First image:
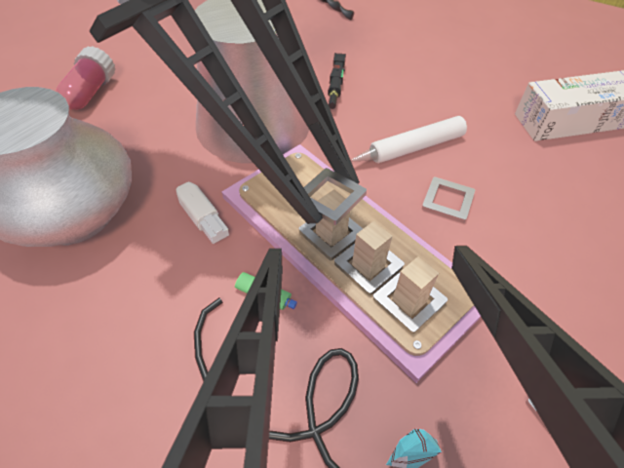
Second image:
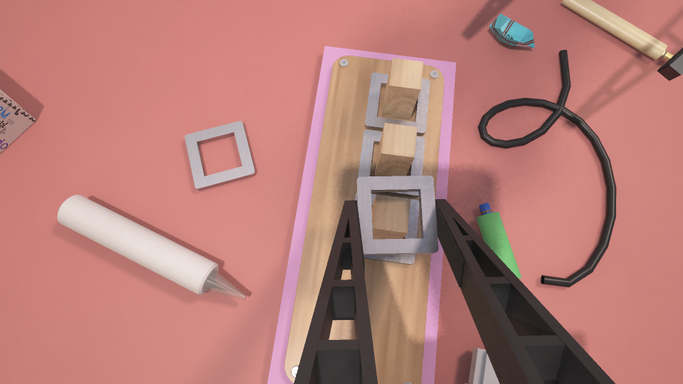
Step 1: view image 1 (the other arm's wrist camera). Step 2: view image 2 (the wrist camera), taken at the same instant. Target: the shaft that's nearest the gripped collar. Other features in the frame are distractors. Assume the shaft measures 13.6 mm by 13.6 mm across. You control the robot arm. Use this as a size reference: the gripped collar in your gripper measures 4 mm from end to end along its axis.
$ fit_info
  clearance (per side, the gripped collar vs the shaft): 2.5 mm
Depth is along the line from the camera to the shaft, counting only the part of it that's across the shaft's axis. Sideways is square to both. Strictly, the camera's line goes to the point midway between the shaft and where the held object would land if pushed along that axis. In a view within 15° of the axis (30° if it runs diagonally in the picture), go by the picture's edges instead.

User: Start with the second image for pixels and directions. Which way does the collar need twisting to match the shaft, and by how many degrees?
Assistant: Clockwise, 9°
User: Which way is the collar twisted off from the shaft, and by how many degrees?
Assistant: Counterclockwise, 9°
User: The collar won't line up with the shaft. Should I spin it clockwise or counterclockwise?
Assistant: Spin it 9° clockwise.
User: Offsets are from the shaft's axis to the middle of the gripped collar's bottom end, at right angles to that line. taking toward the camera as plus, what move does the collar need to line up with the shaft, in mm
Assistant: -1 mm
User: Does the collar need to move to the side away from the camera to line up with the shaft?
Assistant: Yes
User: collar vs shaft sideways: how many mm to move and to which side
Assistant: 2 mm, left
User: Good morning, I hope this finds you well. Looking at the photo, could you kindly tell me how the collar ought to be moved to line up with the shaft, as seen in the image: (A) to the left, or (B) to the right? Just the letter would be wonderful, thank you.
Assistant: A
